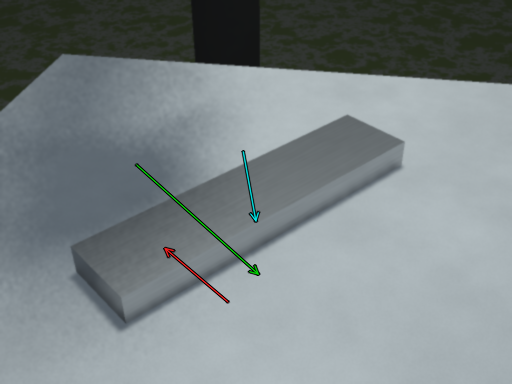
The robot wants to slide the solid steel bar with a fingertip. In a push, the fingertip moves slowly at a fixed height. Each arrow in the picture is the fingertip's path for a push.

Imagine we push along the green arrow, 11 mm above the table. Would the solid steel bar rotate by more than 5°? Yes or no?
Yes
